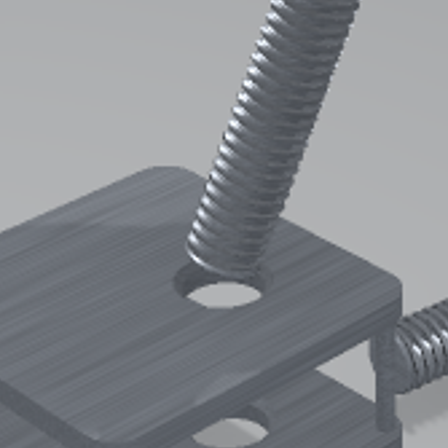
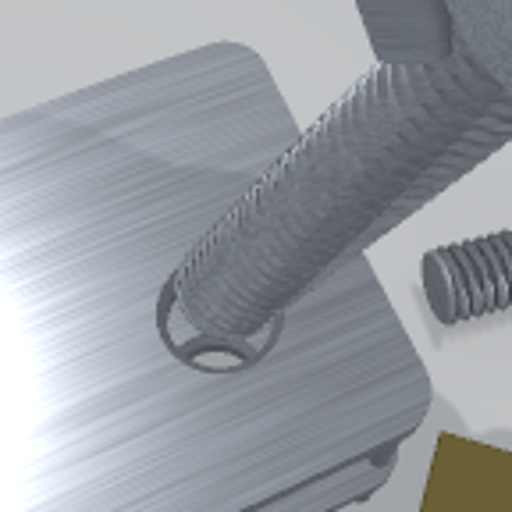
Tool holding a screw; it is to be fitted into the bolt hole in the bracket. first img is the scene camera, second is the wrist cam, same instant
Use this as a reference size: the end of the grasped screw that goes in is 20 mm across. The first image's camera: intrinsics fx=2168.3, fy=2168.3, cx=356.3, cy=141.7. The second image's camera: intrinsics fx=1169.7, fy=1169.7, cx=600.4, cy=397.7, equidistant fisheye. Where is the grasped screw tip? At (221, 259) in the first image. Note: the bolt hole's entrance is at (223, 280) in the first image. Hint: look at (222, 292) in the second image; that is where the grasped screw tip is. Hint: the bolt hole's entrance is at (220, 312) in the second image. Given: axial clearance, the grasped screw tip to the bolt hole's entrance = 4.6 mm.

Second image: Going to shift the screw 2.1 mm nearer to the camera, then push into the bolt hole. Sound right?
No. Swing the screw's top 20° to the left, pivoting on its tip. Then make that move, and slide it straight in.
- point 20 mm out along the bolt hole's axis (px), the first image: (220, 207)
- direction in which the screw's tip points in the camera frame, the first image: [-0.33, 0.87, 0.37]
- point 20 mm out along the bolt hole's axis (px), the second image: (222, 267)
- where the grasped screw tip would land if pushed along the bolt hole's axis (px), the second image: (221, 302)
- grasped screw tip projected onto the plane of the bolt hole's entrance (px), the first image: (222, 275)
